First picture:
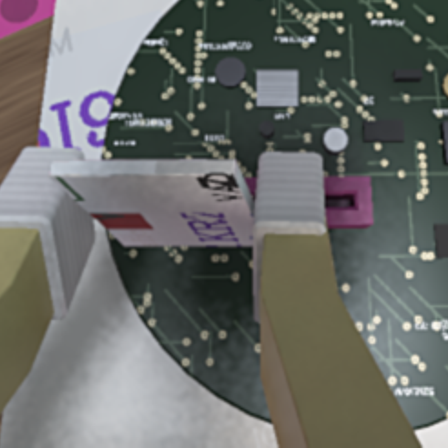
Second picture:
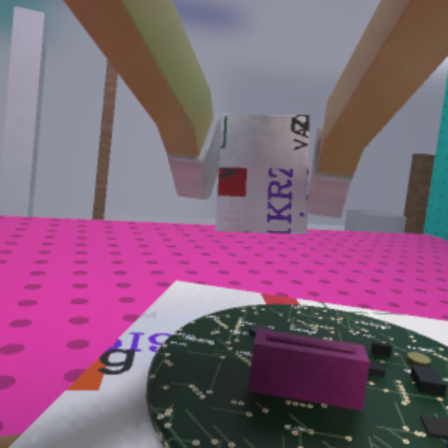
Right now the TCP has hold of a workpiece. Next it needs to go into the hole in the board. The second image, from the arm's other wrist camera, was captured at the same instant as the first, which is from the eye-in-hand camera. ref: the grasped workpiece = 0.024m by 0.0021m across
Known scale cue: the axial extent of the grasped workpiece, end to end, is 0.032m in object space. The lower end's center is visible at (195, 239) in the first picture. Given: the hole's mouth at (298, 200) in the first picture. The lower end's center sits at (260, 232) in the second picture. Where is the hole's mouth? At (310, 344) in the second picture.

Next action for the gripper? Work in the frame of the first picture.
Swing the workpiece's back end 6° right and 13° toward the bottom of the picture, pivoting on its lower end. Move the workpiece 0.0173 m right and 0.0094 m toward the top of the picture. Then slide it straight in.
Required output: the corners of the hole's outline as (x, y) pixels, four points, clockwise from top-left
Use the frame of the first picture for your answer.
(241, 195), (354, 193), (355, 206), (240, 208)
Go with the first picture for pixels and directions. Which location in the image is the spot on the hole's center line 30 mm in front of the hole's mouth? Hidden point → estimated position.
(299, 182)
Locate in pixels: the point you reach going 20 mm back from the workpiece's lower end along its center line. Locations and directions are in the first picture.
(164, 199)
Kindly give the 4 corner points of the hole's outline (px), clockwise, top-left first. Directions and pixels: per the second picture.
(268, 335), (352, 349), (354, 353), (267, 339)
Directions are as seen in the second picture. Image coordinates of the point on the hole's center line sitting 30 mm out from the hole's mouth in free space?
(324, 241)
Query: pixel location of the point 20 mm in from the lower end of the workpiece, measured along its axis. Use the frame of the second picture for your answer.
(264, 158)
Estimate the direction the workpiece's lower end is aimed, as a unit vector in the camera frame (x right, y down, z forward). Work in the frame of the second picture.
[-0.04, 0.99, -0.16]
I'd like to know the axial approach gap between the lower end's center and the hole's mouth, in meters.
0.0319 m
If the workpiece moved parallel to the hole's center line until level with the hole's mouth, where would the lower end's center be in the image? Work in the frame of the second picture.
(246, 349)
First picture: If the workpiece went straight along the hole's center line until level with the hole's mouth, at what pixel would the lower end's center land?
(215, 247)
